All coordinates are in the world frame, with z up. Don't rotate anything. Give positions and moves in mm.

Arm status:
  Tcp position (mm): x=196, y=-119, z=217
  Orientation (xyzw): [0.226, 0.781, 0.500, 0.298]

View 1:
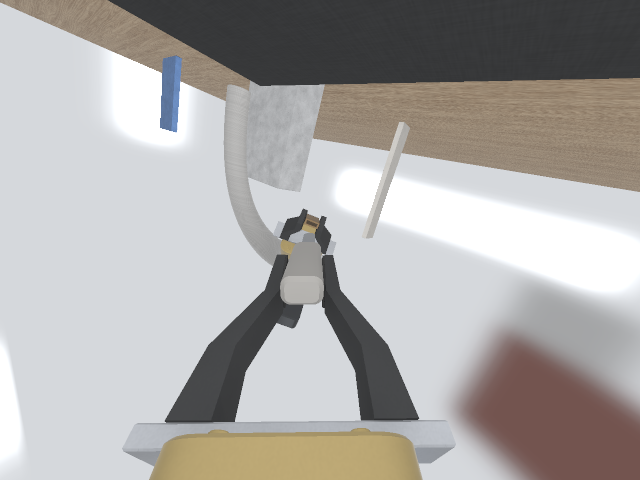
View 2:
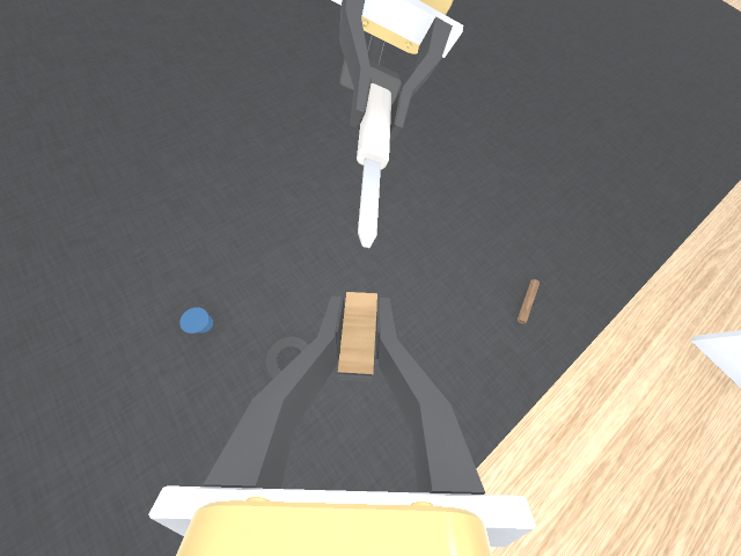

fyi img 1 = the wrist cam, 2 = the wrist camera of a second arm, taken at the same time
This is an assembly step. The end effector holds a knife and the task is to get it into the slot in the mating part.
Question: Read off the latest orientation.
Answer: [0.226, 0.781, 0.500, 0.298]
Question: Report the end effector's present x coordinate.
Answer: 196
